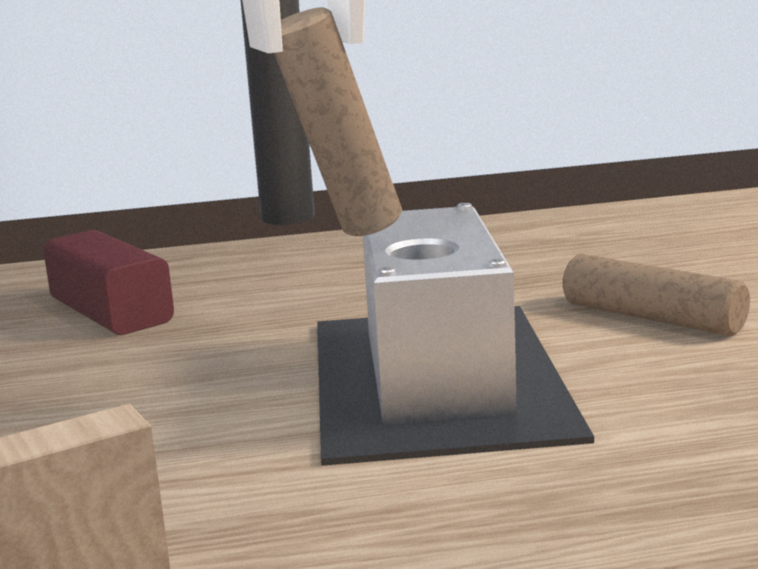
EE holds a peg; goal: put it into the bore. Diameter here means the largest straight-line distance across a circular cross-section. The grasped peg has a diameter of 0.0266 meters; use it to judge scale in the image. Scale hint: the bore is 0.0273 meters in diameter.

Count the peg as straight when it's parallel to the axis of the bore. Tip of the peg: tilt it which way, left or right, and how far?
15.5° to the left
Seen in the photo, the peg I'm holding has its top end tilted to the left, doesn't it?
Yes
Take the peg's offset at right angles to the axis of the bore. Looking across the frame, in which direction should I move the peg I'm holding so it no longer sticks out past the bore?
To the right.
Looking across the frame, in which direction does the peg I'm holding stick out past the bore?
To the left.
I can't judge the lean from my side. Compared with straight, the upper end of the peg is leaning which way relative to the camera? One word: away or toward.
toward
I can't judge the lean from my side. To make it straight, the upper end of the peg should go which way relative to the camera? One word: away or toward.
away
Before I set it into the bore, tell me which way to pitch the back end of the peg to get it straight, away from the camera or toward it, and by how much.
Away from the camera by 7.7°
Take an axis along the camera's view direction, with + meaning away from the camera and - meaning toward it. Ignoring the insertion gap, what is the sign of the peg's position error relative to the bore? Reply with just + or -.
+
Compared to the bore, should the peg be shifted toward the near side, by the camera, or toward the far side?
Toward the near side, 6.4 mm.
